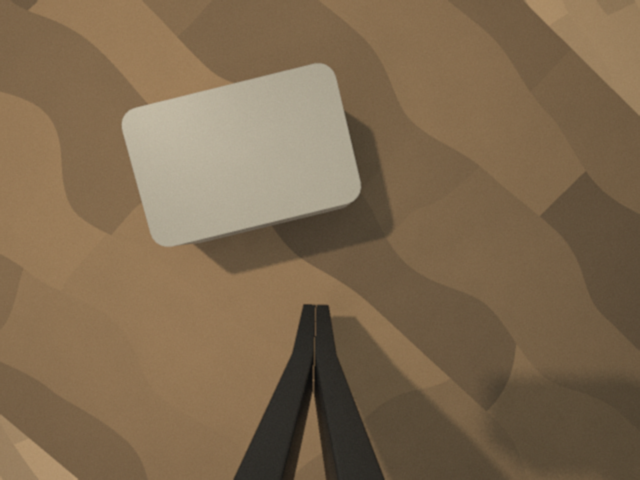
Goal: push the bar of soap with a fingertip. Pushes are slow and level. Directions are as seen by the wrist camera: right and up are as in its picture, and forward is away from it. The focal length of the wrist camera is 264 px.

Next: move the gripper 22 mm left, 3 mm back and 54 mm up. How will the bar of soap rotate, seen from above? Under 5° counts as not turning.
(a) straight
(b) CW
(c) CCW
a
